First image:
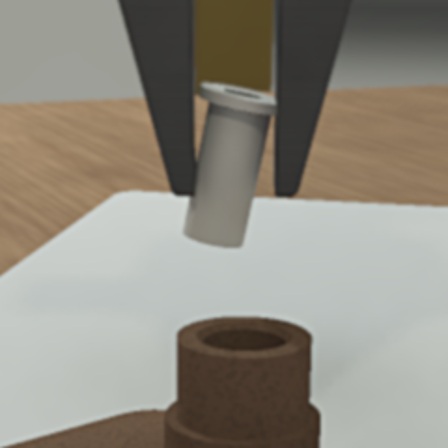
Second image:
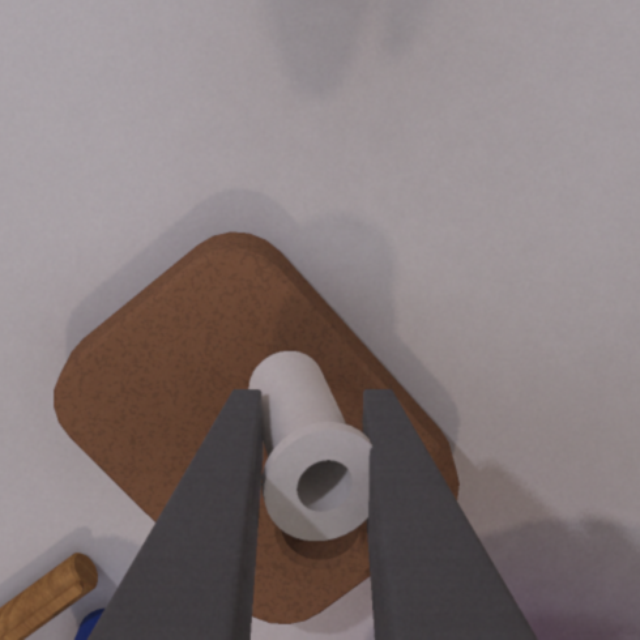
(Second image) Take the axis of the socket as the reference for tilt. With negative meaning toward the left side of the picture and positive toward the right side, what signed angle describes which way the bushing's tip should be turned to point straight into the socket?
+11°
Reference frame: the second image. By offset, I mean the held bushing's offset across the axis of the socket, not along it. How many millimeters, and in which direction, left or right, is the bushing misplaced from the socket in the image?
5.6 mm, left
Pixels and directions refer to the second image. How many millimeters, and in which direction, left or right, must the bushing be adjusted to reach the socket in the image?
5.6 mm, right
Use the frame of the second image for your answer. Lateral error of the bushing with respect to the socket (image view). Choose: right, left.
Left
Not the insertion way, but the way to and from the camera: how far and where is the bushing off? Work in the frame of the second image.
31.9 mm too close to the camera
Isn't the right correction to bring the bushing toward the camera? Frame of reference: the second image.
No
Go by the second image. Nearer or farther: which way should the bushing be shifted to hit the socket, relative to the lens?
Farther
